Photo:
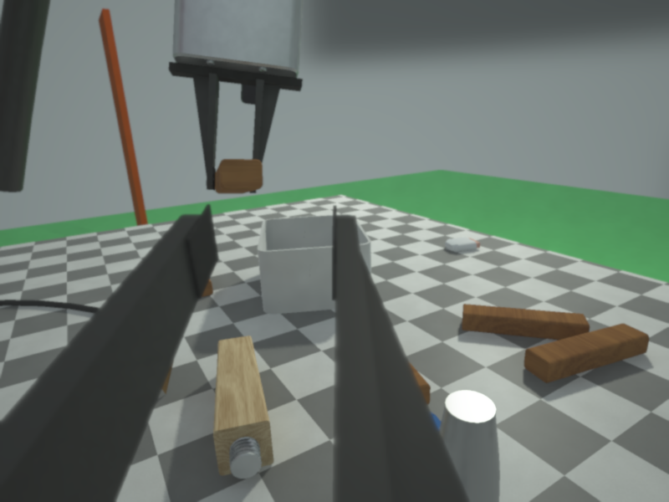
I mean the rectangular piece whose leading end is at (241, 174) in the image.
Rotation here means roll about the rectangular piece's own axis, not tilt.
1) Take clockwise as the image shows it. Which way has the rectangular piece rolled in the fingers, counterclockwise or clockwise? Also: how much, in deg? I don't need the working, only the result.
counterclockwise, 4.8 deg
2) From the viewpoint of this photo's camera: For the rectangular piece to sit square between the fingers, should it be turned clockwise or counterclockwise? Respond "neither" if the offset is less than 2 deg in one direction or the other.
clockwise
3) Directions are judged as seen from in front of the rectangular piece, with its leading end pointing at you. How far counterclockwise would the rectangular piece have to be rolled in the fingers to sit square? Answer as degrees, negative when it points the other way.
-4.8
